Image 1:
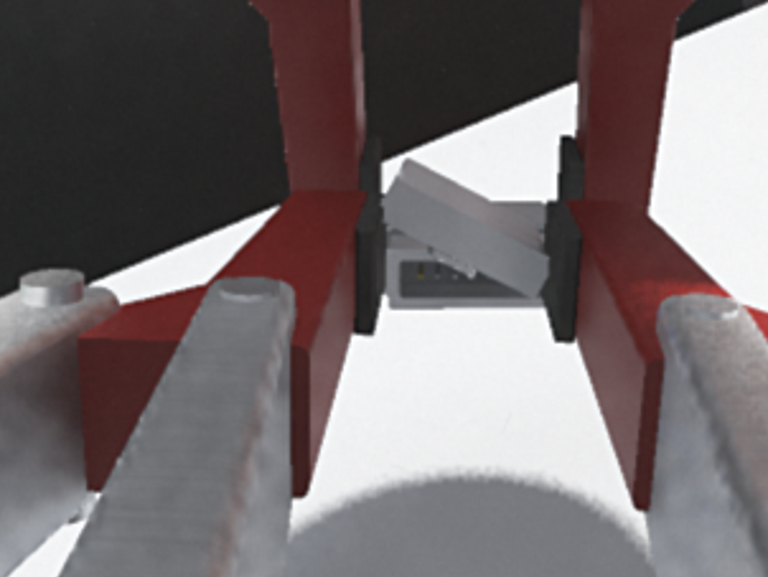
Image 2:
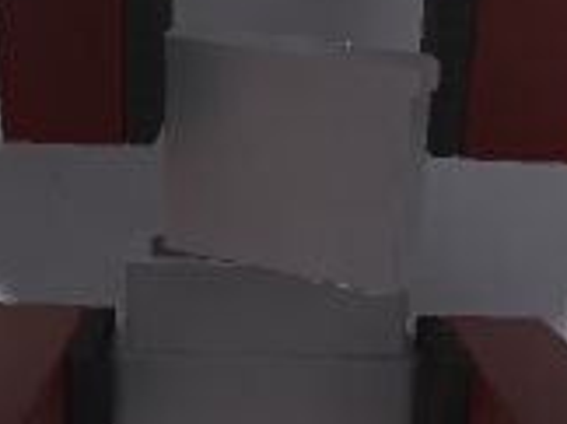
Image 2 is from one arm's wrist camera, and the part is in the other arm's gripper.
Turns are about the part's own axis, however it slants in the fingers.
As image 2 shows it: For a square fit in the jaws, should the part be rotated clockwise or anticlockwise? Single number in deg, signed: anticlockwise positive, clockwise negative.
26
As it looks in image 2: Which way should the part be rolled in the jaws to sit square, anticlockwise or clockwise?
anticlockwise
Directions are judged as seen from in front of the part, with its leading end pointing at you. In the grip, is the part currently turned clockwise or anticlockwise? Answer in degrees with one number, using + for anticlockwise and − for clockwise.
26
